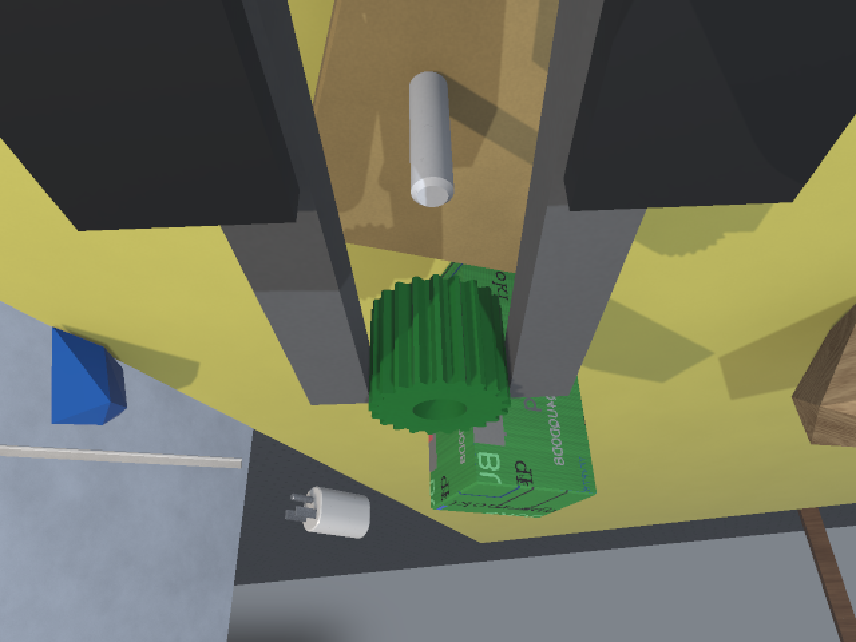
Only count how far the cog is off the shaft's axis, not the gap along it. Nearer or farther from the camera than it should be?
farther
